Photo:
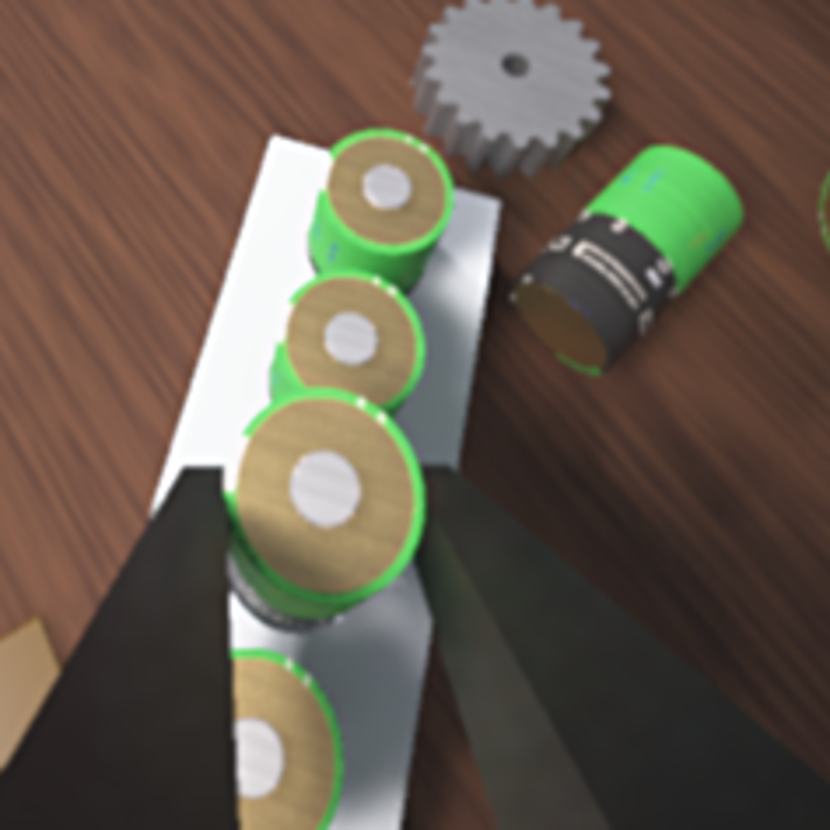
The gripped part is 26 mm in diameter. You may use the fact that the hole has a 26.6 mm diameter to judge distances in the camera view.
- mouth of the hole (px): [293, 549]
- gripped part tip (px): [297, 540]
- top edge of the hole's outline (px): [290, 470]
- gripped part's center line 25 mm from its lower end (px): [309, 518]
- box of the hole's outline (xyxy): [221, 470, 365, 634]
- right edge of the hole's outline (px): [365, 549]
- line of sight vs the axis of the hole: 8°
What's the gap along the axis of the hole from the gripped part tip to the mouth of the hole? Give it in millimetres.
Can't tell exactly from nearly end-on: about 0 to 18 mm. A side view would settle it.
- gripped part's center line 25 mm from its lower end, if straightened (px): [309, 518]
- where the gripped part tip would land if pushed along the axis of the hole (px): [292, 549]
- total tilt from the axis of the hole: 0°
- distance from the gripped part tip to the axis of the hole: 0.1 mm
